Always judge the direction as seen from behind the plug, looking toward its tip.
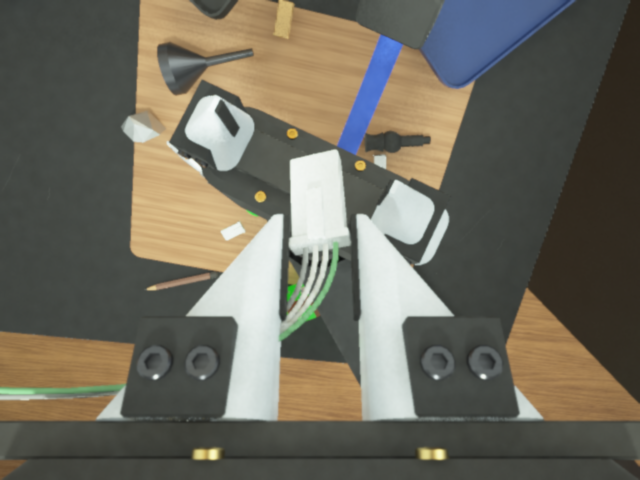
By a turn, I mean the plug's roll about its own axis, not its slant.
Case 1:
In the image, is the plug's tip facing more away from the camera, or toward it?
away
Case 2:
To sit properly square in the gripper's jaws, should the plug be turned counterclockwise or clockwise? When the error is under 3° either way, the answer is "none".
clockwise
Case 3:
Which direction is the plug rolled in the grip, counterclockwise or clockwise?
counterclockwise
